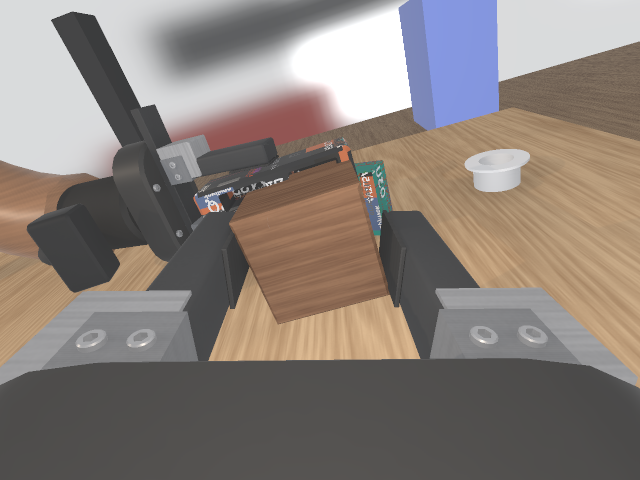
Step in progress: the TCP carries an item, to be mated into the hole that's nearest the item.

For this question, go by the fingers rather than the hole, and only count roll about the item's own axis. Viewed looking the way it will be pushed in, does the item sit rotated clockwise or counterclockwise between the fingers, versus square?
counterclockwise
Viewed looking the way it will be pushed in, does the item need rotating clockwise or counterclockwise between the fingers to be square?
clockwise
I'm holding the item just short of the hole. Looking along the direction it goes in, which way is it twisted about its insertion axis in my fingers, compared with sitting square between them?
Counterclockwise
